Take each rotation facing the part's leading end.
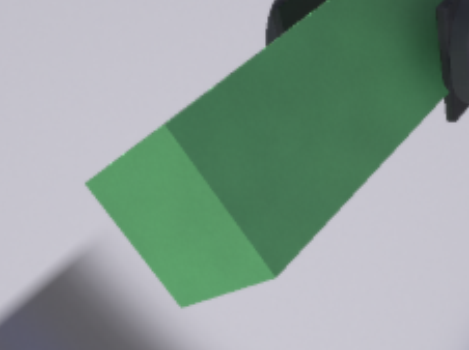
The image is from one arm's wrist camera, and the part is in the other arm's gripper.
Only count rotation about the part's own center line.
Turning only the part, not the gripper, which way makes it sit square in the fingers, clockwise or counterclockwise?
clockwise
